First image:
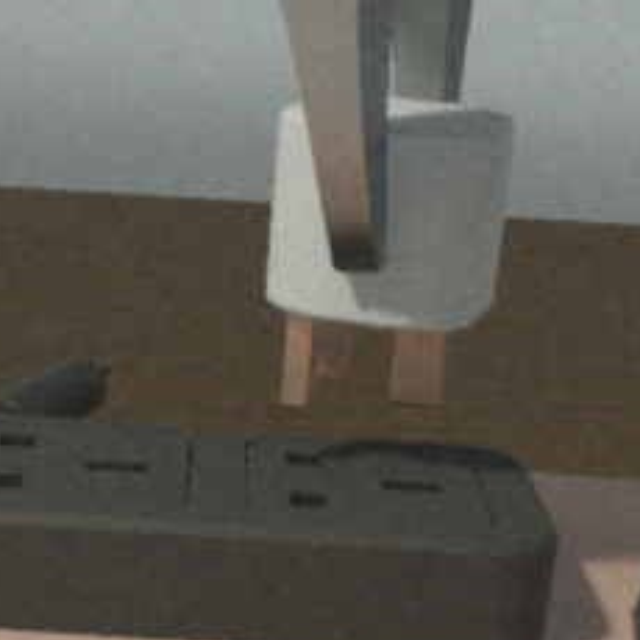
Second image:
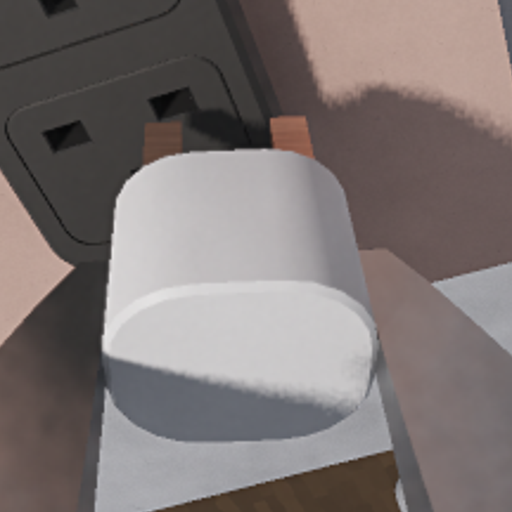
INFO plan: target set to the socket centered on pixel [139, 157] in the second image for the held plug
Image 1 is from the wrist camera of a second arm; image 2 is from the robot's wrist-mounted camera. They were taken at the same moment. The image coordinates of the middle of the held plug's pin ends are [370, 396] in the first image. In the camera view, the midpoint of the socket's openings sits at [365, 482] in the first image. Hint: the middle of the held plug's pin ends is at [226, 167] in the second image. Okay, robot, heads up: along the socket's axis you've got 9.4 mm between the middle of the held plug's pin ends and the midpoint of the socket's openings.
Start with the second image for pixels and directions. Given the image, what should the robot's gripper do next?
Twist the held plug 17.7 degrees anticlockwise, as seen from its tail end. Move the held plug 16.7 mm to the left and 5.2 mm away from the viewer. Then slide it straight in.
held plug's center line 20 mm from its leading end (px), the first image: [383, 274]
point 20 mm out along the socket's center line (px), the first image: [378, 357]
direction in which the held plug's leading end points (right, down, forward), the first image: [-0.07, 0.89, 0.45]
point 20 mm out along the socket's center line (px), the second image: [134, 229]
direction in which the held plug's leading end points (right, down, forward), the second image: [-0.02, -0.55, 0.84]
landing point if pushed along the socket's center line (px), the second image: [224, 136]
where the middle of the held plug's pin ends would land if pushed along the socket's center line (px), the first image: [365, 451]

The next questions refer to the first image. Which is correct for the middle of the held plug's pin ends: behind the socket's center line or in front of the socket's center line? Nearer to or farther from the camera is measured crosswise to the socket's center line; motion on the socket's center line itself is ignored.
behind

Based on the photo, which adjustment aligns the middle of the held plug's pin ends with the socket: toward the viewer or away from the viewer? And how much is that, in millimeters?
17.5 mm toward
